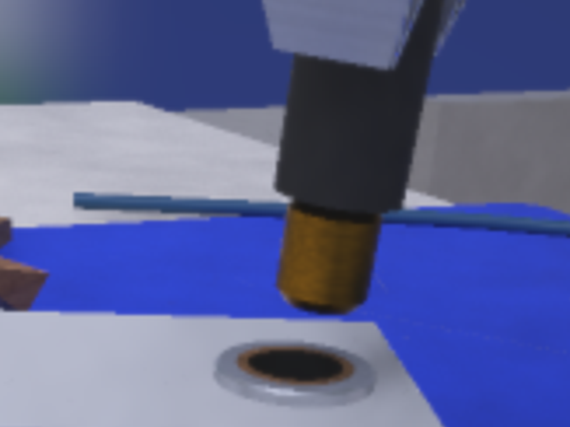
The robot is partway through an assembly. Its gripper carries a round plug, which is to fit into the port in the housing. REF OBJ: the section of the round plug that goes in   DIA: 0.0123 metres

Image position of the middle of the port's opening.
(295, 365)

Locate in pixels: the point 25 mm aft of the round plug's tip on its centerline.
(354, 103)

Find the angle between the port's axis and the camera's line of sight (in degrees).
72°

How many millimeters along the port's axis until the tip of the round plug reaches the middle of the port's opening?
8.2 mm

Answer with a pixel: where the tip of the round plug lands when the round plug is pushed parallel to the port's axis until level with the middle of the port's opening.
(312, 365)

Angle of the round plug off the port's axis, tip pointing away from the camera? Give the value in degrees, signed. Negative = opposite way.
-1

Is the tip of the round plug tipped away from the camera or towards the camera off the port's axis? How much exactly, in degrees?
Towards, 1°

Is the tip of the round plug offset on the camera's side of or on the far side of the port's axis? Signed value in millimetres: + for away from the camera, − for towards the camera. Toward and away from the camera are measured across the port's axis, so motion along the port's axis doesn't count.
0.3

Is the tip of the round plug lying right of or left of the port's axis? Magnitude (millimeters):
Right, 2.3 mm

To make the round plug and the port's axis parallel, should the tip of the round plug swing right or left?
Right
